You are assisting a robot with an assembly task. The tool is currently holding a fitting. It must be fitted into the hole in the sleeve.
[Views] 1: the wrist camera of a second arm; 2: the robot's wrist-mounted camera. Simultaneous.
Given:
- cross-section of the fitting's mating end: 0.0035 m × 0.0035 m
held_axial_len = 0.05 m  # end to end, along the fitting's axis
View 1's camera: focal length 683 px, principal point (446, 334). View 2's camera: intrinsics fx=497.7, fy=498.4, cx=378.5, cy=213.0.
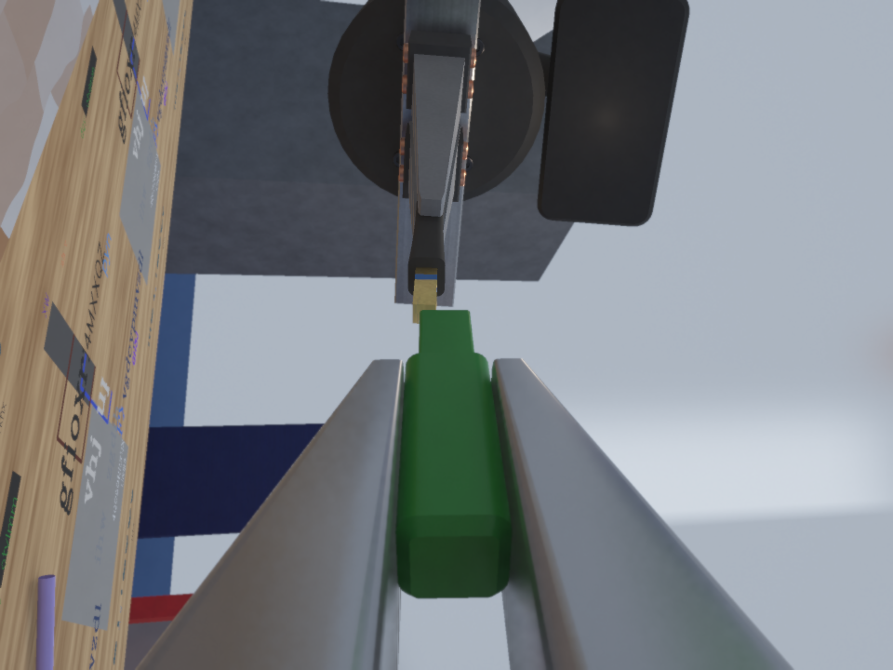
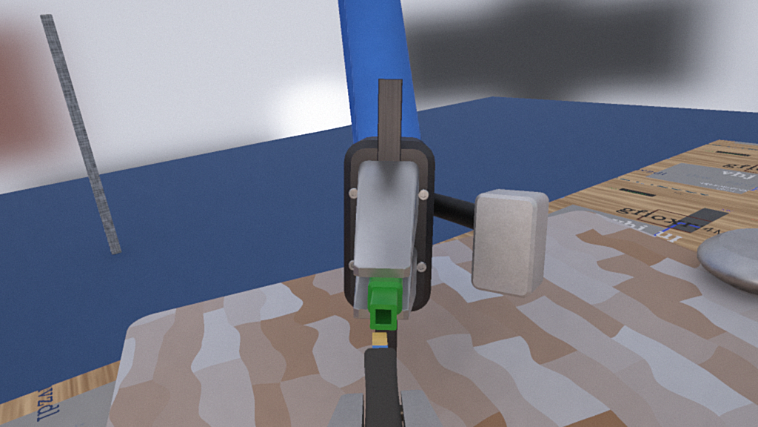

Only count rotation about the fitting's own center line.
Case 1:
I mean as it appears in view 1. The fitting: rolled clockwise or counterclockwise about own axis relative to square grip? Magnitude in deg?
counterclockwise, 3°
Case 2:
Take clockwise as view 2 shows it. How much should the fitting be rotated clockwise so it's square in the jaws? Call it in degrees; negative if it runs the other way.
-3
